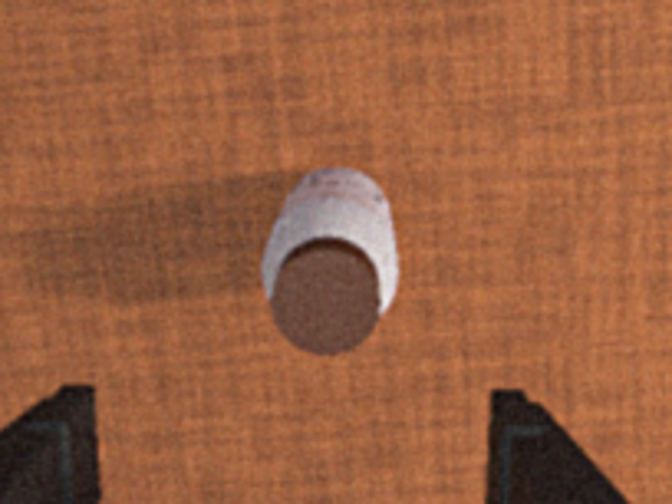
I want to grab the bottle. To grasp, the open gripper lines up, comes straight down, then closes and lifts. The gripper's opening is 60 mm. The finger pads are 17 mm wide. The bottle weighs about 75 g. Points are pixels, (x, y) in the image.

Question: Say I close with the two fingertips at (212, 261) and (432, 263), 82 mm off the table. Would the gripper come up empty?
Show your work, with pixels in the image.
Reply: Way in: clear.
The fingers overlap it by 22 mm from their tips.
Width at the pads: 30 mm
Once gripped, the pads press on it about 20° from head-on.
Weight: about 75 g
Center of mass: (332, 251), 5 mm horizontally from the middle of where it's gripped
The pads can hold that.
Answer: No
